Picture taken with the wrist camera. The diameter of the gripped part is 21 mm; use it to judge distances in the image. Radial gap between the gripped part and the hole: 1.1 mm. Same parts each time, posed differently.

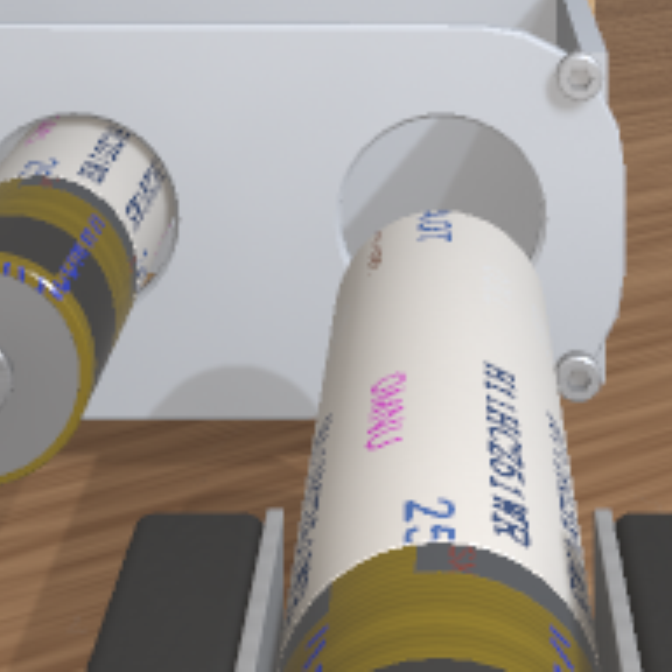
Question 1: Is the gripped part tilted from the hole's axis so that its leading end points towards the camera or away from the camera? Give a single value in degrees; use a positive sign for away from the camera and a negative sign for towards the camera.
0.0
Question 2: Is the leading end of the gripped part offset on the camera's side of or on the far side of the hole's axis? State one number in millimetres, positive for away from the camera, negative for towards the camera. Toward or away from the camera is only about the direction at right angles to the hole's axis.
0
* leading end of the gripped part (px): [440, 314]
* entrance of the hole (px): [440, 219]
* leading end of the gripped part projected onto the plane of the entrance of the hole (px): [440, 219]
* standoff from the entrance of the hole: 22 mm

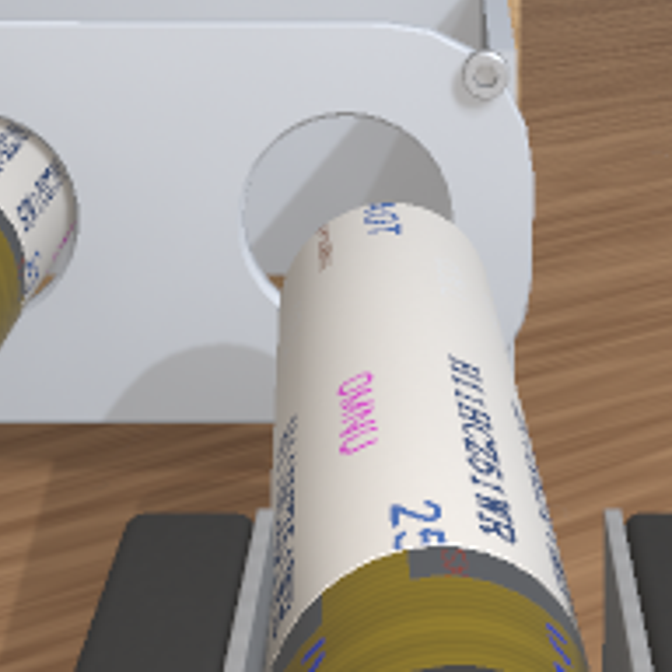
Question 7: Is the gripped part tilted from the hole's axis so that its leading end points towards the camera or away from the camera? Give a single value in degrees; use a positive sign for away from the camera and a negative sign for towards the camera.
-0.6
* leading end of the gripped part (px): [385, 305]
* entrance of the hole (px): [345, 220]
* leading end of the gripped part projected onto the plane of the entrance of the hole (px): [392, 220]
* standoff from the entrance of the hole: 20 mm

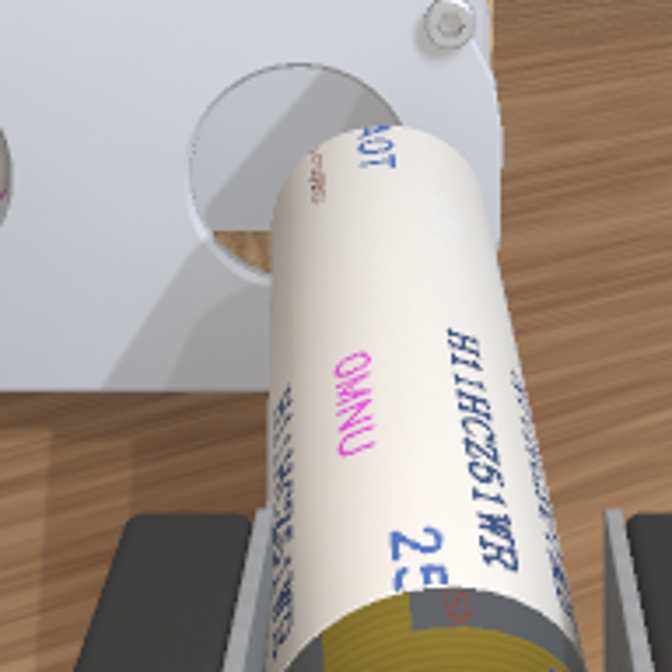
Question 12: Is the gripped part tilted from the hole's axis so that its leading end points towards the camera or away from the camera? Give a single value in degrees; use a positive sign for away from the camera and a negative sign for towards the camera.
-10.0
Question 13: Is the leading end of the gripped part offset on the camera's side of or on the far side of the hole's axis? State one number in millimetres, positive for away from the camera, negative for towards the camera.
-2
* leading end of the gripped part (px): [378, 218]
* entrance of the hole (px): [299, 177]
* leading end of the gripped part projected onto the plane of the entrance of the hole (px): [383, 176]
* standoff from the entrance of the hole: 10 mm

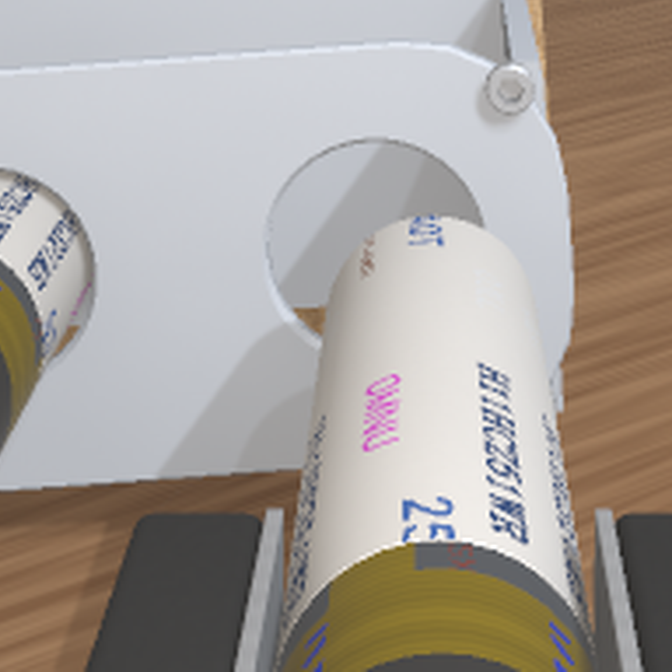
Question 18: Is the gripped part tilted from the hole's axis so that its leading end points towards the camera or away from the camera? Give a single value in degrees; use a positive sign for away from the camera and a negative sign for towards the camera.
+0.8
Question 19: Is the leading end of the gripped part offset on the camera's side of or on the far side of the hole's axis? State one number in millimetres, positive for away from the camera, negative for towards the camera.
+1
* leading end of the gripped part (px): [431, 320]
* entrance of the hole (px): [374, 251]
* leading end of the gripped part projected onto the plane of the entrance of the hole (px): [432, 263]
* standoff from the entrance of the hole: 12 mm

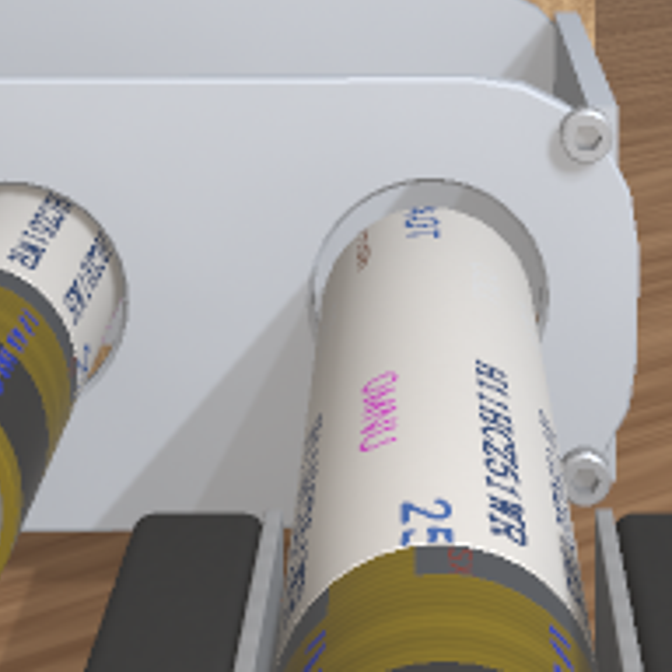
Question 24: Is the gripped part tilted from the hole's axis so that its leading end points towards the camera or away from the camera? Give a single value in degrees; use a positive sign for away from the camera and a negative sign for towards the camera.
-0.4
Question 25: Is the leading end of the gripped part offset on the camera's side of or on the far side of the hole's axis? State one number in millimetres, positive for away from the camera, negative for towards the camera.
0
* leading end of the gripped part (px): [426, 310]
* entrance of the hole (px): [428, 299]
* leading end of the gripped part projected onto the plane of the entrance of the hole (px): [426, 299]
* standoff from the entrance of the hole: 2 mm

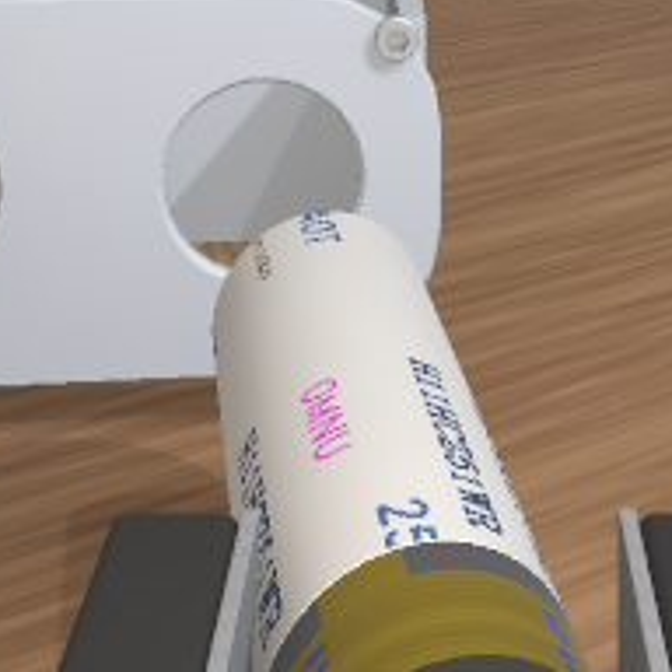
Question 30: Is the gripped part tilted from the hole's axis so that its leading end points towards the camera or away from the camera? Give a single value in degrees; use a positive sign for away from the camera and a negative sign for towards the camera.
+0.1
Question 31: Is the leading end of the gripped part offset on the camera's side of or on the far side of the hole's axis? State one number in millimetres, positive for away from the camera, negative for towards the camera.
+2
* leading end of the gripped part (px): [319, 316]
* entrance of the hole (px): [262, 181]
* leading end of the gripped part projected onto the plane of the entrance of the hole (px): [319, 196]
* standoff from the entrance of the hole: 29 mm
